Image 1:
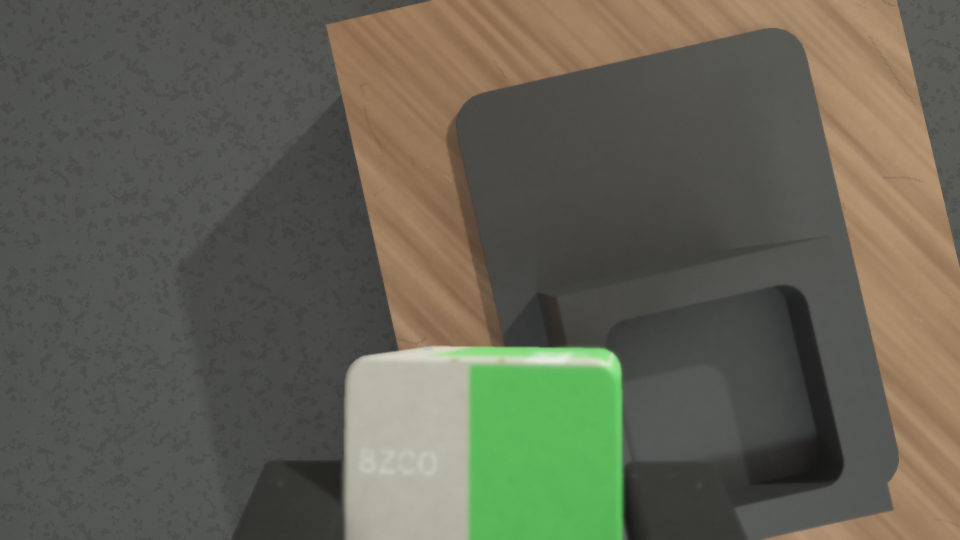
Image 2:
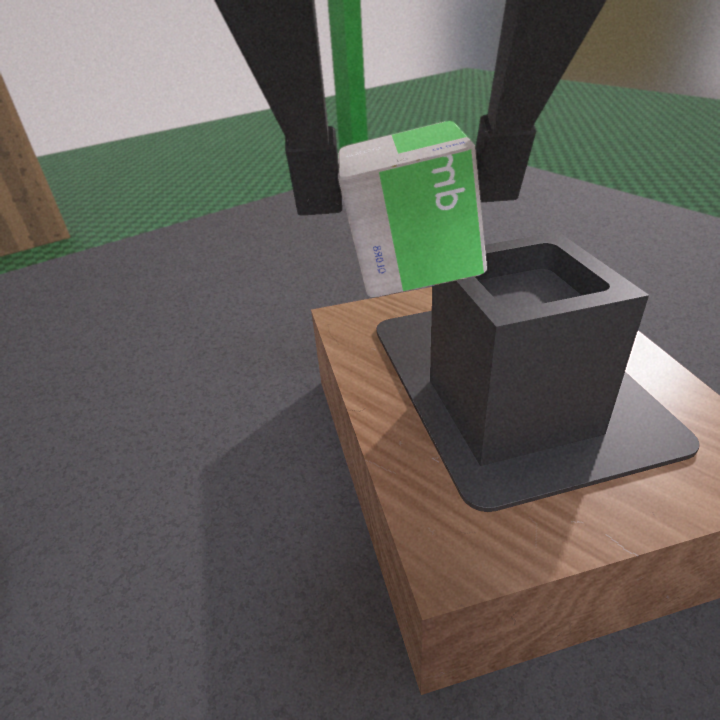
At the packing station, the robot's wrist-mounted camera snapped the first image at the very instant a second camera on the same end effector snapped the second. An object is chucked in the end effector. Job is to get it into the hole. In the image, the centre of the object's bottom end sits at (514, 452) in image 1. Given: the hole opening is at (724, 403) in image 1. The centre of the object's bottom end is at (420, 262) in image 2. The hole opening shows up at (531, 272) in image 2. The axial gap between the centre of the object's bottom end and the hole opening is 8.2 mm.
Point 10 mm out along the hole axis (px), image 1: (747, 415)
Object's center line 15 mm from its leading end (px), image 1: (497, 474)
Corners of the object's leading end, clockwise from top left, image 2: (365, 252), (464, 230), (487, 273), (369, 299)
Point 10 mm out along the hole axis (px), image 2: (536, 237)
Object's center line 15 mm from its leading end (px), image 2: (410, 204)
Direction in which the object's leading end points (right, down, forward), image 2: [0.22, 0.80, 0.55]
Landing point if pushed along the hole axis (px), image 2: (420, 290)
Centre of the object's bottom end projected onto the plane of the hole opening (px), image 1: (512, 440)

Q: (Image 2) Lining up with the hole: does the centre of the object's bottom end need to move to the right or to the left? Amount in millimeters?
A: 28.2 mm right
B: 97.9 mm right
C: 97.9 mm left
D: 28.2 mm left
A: A

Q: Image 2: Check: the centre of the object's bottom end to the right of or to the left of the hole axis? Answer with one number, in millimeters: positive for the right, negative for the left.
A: -28.2

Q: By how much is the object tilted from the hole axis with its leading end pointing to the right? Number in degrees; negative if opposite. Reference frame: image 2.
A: 10

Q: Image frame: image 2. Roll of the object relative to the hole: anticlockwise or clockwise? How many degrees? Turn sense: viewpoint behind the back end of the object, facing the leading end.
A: Clockwise, 13°

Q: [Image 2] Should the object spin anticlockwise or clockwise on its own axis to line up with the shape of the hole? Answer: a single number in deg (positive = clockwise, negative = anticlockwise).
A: -13

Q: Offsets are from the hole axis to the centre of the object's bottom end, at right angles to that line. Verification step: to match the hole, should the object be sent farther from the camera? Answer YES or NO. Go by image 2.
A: YES

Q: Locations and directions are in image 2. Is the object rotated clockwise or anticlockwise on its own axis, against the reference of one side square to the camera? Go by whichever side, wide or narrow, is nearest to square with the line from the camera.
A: Anticlockwise
